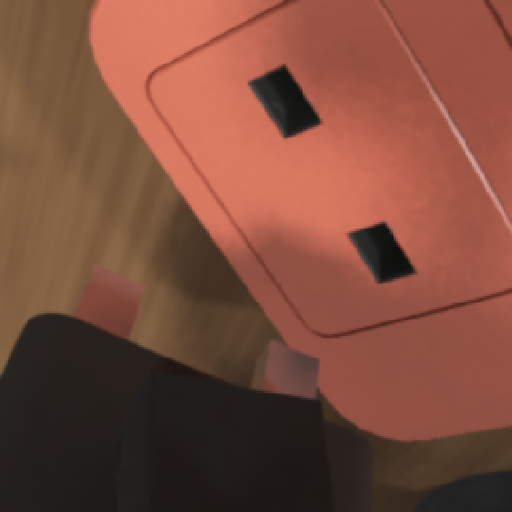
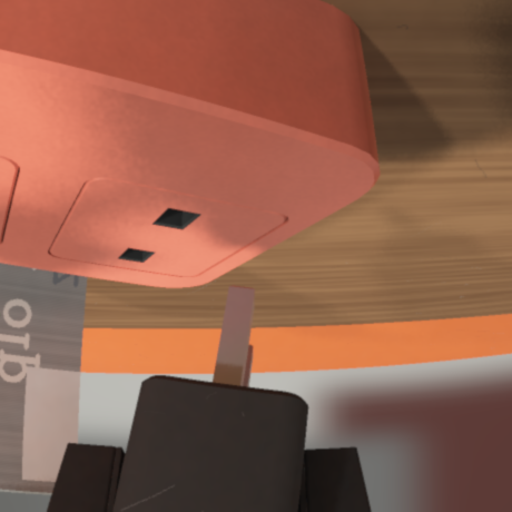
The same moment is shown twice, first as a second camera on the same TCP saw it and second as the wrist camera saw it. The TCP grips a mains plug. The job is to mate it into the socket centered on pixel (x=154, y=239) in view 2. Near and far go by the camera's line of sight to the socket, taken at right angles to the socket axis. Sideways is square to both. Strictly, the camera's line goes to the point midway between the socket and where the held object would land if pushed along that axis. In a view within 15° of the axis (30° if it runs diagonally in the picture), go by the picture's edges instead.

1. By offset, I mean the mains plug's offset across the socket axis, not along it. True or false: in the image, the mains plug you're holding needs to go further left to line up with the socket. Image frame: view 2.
True
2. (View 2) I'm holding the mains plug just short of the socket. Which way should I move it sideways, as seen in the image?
Left.
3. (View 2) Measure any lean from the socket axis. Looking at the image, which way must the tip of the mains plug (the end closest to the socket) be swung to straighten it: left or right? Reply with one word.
left
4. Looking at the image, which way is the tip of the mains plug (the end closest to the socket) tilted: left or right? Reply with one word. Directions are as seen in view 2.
right
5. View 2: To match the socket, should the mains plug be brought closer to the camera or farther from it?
Closer
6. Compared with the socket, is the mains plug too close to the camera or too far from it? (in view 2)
Too far
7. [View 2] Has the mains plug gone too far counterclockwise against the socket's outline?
Yes
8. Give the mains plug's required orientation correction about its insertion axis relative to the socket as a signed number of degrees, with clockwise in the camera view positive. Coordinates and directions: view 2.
30°
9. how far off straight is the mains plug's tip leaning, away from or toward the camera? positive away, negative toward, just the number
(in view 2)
+14°
